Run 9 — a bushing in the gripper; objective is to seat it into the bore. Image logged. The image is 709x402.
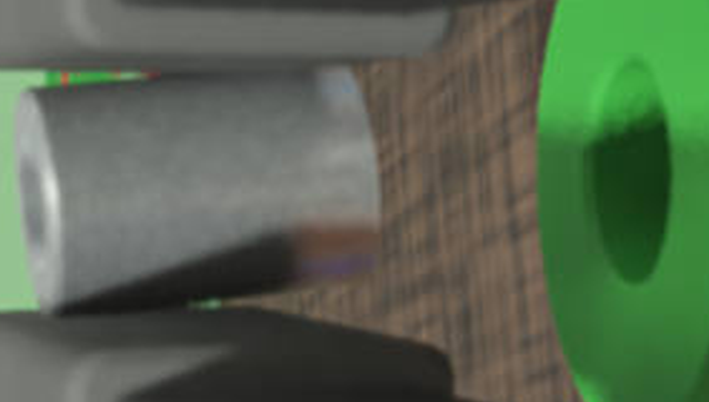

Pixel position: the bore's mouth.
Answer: [624, 172]
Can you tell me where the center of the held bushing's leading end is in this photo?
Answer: [346, 171]
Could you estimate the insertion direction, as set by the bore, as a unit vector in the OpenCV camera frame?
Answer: [0.93, -0.01, 0.37]
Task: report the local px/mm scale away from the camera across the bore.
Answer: 7.7
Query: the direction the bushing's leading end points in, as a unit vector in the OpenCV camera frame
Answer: [0.92, -0.12, 0.36]
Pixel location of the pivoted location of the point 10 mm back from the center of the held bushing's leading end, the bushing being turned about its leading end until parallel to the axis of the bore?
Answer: [125, 171]
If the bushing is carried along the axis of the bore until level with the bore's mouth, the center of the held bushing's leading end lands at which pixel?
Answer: [625, 170]
